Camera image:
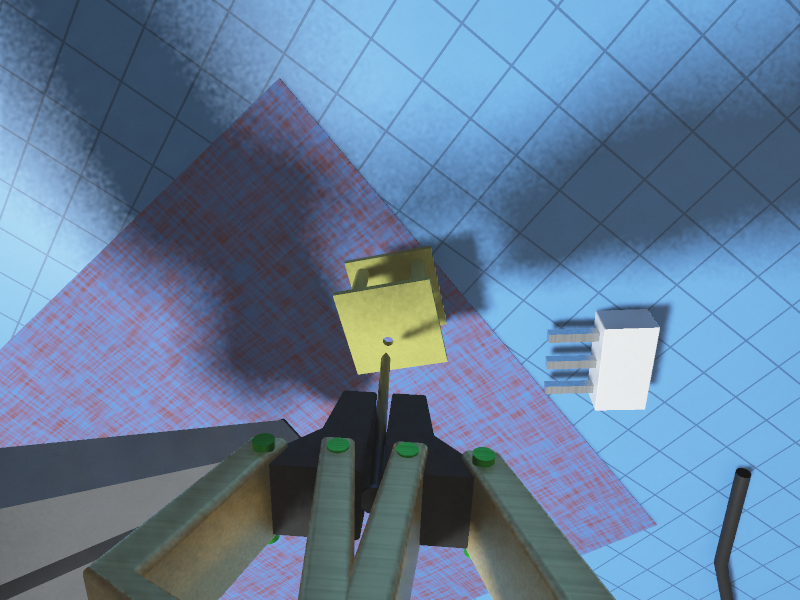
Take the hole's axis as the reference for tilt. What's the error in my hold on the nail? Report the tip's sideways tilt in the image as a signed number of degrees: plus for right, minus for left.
-2°
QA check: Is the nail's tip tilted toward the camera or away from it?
The tip is tilted 11° away from the camera.
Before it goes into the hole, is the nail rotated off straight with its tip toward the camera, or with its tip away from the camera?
It's rotated with its tip away from the camera.
